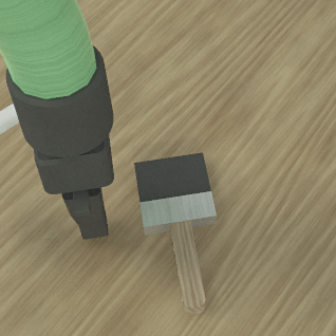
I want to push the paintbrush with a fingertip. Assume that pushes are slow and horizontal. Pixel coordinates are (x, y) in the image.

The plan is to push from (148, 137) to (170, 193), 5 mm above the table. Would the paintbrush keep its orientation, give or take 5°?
Yes.
